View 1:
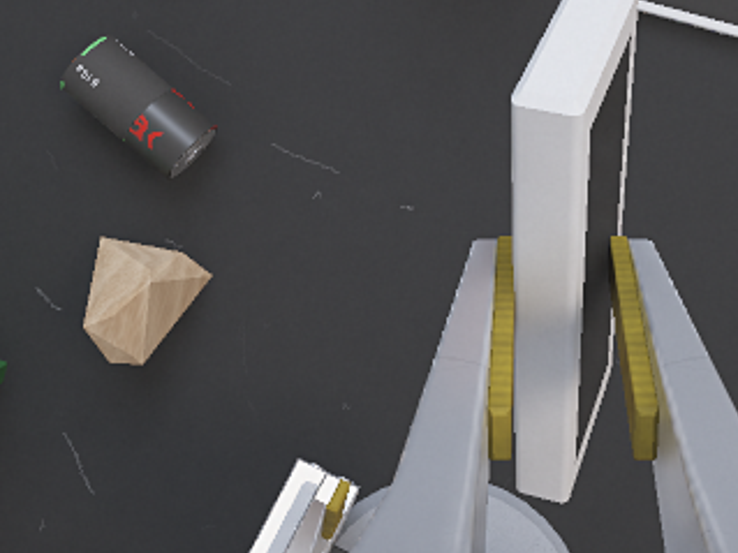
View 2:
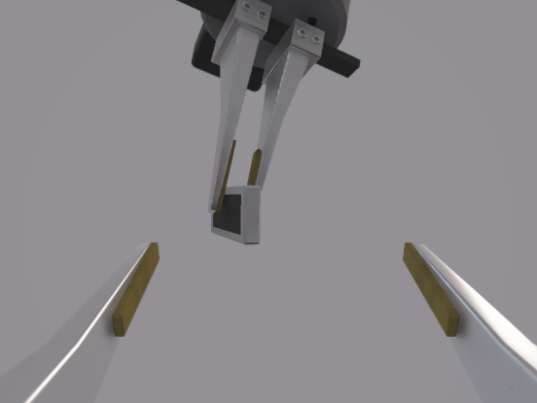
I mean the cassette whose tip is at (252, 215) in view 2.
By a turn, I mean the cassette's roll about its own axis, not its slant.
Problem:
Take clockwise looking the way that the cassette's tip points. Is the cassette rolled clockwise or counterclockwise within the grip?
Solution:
Clockwise
